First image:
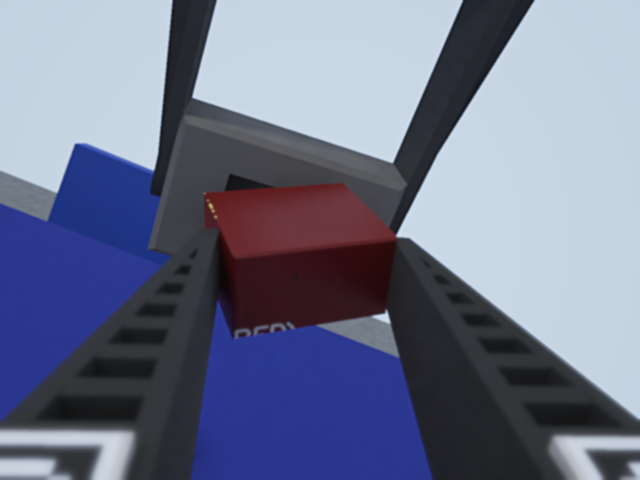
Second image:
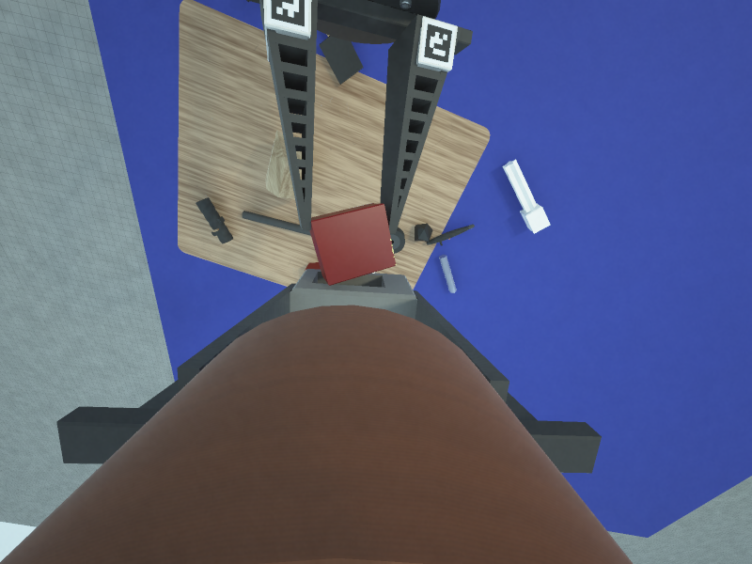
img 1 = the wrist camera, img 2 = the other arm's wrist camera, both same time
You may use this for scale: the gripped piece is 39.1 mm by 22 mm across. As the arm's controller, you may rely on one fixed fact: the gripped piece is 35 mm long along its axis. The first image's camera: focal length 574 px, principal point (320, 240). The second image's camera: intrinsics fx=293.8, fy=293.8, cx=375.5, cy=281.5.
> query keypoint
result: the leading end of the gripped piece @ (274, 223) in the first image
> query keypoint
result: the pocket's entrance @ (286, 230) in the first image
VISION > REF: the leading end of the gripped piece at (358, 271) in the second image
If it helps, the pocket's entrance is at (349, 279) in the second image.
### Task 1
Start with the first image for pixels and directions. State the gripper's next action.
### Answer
Swing the gripped piece's rear end 16° left and 5° closer to the camera, pivoting on its leading end. Turn it 16° clockwise, as seen from its rear end. Move the gripped piece 3 mm right and 5 mm farther from the camera. Then slide it straight in.

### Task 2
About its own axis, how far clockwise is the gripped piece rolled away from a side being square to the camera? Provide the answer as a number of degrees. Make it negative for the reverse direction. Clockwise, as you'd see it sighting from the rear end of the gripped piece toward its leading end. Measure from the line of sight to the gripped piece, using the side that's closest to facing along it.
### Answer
+31

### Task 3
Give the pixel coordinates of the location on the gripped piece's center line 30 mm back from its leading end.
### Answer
(309, 277)

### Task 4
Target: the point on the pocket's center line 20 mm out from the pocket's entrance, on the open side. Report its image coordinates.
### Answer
(287, 261)

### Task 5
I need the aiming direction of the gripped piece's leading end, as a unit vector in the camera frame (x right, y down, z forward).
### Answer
[-0.35, -0.46, 0.82]

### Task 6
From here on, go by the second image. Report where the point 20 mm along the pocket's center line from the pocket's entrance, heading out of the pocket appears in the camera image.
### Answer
(351, 245)

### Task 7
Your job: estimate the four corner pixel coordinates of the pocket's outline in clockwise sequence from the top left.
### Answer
(317, 271), (382, 275), (385, 287), (311, 282)

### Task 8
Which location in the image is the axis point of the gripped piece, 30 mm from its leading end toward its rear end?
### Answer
(346, 219)

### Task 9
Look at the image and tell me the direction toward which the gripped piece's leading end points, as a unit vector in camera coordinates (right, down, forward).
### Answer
[0.20, 0.92, 0.32]

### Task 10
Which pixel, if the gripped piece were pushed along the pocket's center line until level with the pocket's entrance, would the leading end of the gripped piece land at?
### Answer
(357, 281)

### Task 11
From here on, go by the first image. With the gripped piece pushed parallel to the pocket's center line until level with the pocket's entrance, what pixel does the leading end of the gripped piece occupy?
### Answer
(274, 215)

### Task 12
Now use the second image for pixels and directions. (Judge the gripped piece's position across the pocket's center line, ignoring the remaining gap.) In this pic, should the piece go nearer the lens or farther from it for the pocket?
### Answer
Farther

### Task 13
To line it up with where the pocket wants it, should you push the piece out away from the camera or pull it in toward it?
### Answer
Push out
